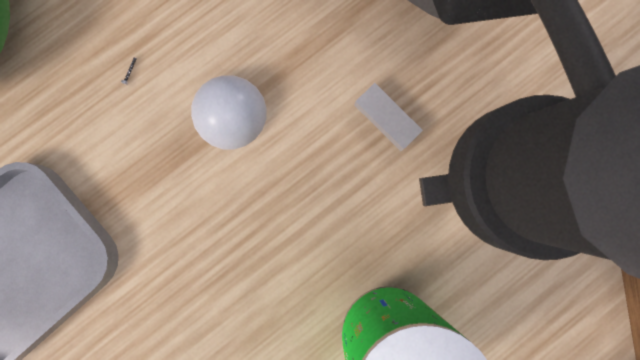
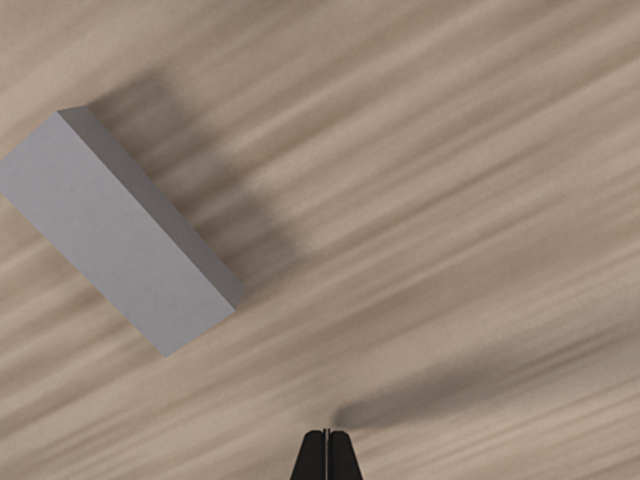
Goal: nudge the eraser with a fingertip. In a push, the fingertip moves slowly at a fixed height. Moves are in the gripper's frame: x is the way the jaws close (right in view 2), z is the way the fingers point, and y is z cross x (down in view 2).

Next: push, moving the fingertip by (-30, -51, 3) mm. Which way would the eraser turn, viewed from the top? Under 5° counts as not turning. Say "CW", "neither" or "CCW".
CCW
